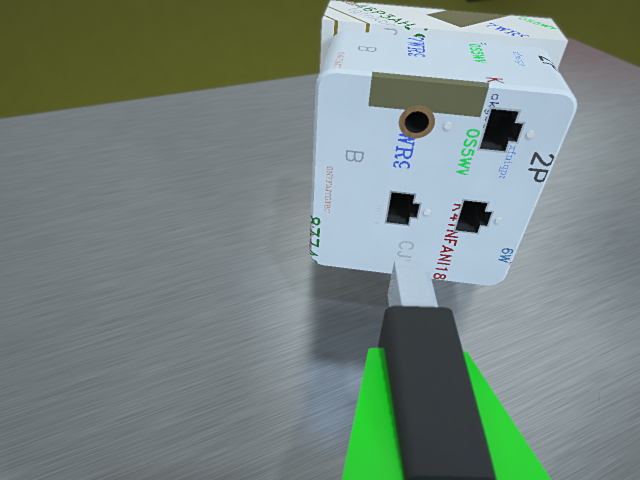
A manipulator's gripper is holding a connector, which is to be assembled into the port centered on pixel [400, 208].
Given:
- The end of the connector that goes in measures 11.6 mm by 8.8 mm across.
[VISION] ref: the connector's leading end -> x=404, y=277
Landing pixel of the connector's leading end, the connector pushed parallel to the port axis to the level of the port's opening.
x=404, y=179
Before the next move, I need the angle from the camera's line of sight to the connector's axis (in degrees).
46
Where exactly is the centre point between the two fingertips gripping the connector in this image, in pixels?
x=415, y=354
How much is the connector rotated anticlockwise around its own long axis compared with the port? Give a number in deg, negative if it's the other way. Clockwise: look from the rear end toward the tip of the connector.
0
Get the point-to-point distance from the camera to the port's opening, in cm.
15.6 cm
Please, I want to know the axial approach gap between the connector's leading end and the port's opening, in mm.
42.3
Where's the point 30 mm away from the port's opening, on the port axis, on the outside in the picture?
x=399, y=274
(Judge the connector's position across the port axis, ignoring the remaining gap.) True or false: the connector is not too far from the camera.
True
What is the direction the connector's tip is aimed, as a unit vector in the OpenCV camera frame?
[0.00, -0.65, 0.76]
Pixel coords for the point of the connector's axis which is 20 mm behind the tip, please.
x=417, y=346
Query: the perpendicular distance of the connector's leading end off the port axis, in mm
11.1
